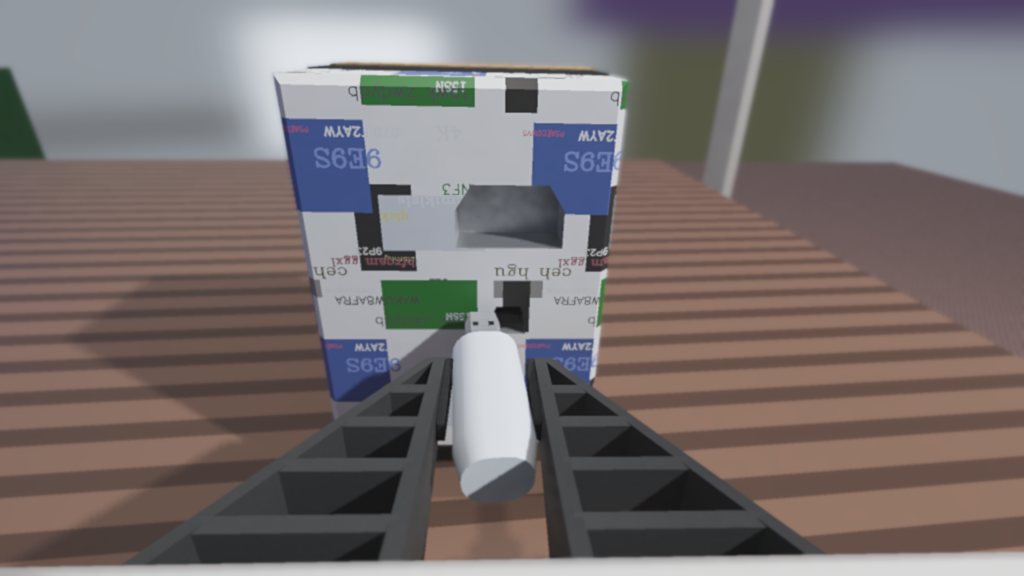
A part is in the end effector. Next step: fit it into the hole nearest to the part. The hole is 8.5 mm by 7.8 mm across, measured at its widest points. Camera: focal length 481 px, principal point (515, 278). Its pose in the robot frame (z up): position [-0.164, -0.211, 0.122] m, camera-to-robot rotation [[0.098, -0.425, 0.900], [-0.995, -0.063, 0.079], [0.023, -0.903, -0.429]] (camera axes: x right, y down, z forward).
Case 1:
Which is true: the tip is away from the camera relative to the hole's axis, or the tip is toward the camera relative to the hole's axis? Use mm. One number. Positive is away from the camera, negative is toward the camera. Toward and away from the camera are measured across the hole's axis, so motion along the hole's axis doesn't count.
-1

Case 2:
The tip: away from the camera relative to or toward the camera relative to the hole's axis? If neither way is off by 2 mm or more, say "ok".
ok

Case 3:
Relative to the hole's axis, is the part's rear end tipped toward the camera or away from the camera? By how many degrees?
Toward, 1 deg

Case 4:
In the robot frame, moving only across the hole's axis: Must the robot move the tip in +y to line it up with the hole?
No

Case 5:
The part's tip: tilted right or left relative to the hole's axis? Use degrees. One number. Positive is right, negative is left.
-4

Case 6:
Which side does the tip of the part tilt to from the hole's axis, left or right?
Left

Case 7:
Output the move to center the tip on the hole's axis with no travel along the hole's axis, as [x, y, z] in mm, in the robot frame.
[0.9, -6.3, -0.7]

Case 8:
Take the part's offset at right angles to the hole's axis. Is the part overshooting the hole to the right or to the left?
left

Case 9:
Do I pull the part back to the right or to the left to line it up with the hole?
right

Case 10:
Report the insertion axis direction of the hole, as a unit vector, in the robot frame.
[0.99, 0.14, 0.00]
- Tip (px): (481, 324)
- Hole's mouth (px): (508, 320)
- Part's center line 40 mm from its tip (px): (494, 447)
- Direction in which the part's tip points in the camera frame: [-0.12, -0.42, 0.90]
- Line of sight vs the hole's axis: 30 deg
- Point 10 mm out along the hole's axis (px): (509, 342)
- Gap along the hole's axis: 3 mm
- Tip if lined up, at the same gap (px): (508, 327)
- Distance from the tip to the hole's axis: 6 mm
